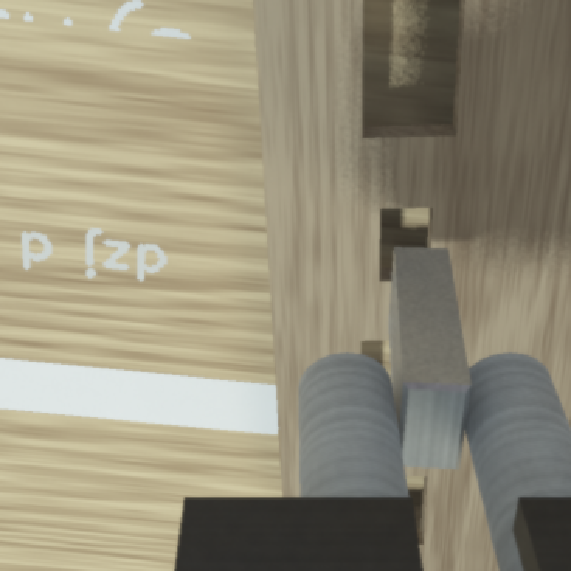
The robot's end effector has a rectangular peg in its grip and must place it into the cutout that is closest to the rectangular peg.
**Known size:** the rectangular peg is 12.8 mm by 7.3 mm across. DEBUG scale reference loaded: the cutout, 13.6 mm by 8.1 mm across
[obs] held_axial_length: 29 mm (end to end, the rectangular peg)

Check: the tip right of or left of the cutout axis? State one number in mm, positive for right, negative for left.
0.7
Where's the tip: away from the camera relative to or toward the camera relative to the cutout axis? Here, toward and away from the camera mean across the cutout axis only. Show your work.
Tip at (417, 284), cutout at (405, 245)
Gap along the axis ≈ 16.6 mm
Pushed straight in, it lands at (406, 223)
Its miss has a component of 21.7 px toward the camera
Scale that way ≈ 5.39 px/mm
Offset = 21.7 / 5.39 = 4.0 mm
Answer: toward
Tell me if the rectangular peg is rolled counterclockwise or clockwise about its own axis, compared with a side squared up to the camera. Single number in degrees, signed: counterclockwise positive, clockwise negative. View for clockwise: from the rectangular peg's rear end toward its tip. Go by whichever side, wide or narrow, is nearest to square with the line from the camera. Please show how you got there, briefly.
Across its tip, its midline runs from (395, 283) to (439, 285)
Square to the camera, that would run from (395, 286) to (439, 282)
So it's rolled about 9° clockwise
Answer: -9
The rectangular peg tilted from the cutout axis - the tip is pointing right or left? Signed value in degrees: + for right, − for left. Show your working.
Tip at (417, 284)
20 mm back along its center line: (427, 379)
If it were straight, that would be at (434, 378)
The difference has a component of 7.5 px left
At about 8.37 px/mm, that's 7.5 / 8.37 = 0.9 mm
Its rear end leans asin(0.9 / 20) = 3° that way, so its tip points right
Answer: 3
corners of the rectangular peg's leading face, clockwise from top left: (397, 248), (443, 249), (436, 318), (392, 316)
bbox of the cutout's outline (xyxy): [378, 207, 433, 281]
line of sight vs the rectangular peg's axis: 35°
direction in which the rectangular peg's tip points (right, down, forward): [0.07, -0.51, 0.86]
